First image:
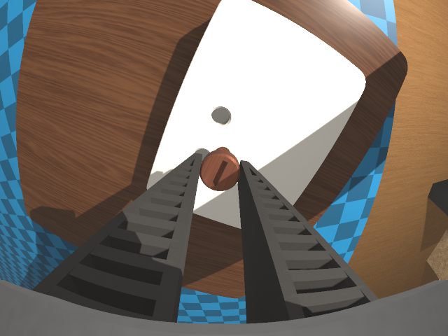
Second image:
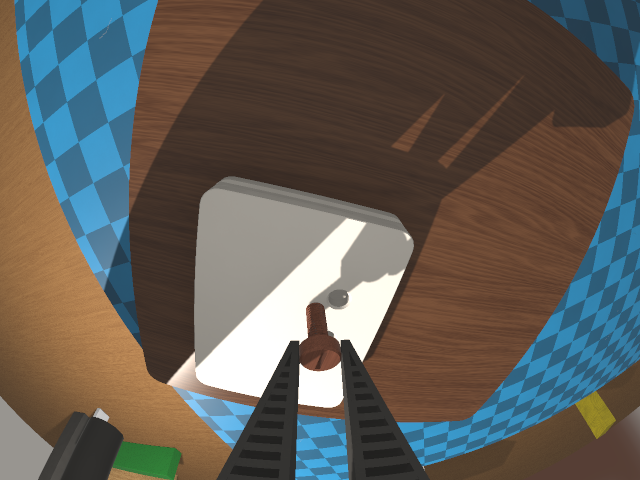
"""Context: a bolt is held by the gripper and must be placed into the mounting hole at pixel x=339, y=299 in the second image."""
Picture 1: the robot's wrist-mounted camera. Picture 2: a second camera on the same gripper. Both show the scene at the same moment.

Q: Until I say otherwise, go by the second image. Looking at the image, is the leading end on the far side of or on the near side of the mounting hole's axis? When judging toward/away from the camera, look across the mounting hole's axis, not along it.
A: Far side
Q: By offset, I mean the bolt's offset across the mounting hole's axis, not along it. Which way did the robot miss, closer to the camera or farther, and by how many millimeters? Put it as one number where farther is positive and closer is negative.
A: +4.4 mm
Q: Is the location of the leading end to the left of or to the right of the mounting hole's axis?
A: Left
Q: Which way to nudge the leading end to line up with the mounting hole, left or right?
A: Right
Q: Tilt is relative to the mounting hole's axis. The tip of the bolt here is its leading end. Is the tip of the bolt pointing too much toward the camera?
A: Yes
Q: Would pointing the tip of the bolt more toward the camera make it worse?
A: Yes
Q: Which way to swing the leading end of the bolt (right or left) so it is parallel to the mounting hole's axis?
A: Right
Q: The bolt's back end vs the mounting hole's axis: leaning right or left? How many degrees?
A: Right, 4 degrees
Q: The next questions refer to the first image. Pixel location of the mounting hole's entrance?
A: [201, 157]
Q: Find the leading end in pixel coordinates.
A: [222, 154]
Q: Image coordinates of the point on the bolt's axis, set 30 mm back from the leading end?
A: [219, 170]
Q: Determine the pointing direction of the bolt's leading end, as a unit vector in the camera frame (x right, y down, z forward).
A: [0.05, -0.32, 0.95]
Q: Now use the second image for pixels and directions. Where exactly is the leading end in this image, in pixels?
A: [315, 308]
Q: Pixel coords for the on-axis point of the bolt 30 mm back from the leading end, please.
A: [320, 354]
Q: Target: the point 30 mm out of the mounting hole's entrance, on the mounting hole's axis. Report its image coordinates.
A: [343, 339]
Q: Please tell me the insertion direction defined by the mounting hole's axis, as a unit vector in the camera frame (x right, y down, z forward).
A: [-0.01, -0.41, 0.91]
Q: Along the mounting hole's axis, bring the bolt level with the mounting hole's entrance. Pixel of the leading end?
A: [315, 307]
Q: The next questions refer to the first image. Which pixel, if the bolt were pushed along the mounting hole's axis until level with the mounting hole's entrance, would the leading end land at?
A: [222, 153]
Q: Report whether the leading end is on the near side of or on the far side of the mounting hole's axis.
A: Near side
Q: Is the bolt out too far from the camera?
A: No
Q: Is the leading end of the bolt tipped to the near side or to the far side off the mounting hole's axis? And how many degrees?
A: Far side, 8 degrees
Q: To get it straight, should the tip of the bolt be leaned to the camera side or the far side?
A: Lean it 8° to the camera side.
